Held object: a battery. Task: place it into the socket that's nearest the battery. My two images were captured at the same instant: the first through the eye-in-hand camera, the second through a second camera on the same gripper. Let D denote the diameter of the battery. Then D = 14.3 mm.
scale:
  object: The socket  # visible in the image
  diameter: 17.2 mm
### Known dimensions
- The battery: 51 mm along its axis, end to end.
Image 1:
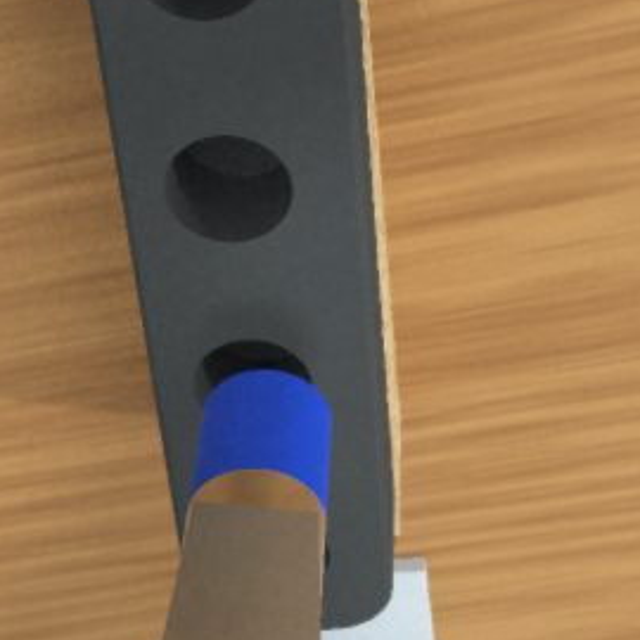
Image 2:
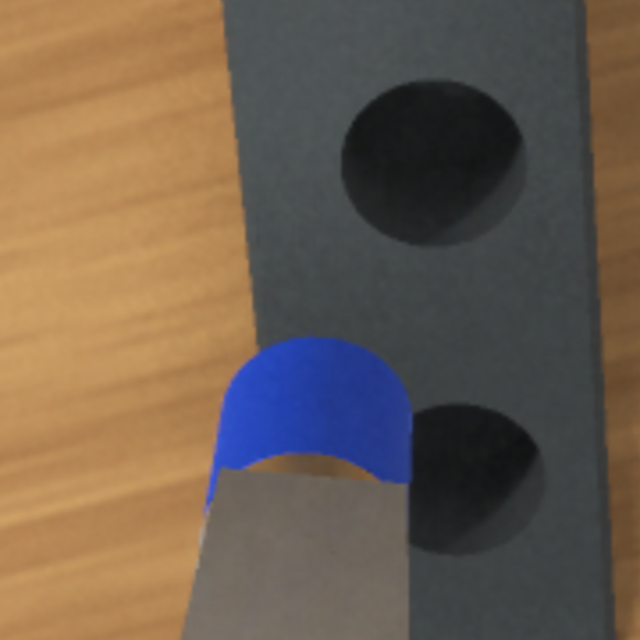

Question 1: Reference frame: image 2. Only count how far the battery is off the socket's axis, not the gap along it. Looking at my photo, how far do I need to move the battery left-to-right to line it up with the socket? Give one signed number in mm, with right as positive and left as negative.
+8.3 mm
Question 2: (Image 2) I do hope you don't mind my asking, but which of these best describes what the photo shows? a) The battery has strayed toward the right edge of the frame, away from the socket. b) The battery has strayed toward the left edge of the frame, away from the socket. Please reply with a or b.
b
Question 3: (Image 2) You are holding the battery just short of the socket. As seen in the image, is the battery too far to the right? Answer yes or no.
No
